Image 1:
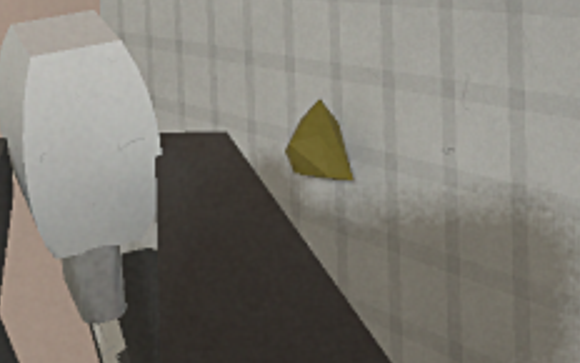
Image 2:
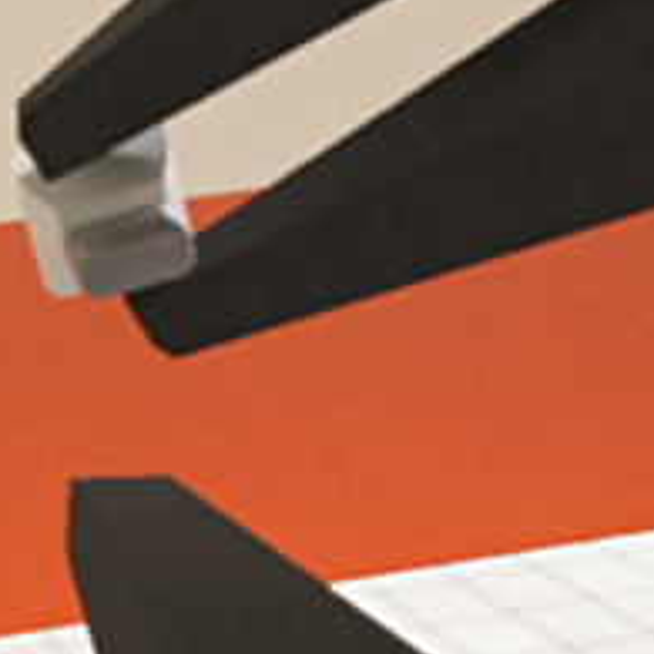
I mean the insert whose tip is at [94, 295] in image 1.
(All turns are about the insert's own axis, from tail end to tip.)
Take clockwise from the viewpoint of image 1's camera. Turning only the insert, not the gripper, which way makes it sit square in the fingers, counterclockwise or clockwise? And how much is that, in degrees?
Clockwise, 17 degrees

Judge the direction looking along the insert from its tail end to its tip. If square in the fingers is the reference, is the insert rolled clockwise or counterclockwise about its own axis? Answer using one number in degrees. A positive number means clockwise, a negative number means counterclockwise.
-17

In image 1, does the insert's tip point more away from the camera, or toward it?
Away
